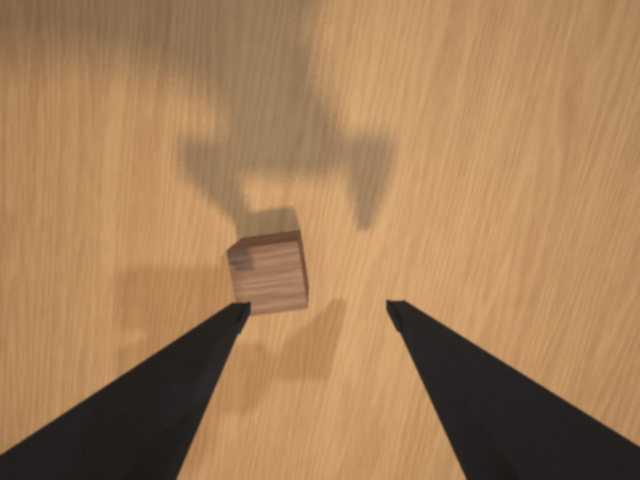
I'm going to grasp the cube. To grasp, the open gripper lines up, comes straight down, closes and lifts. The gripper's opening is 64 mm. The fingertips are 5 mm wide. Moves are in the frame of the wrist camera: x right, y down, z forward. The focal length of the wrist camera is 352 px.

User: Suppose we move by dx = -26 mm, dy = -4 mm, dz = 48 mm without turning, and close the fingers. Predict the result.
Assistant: It's held firmly, and lifts cleanly.

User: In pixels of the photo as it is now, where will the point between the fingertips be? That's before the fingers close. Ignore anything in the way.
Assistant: [276, 284]
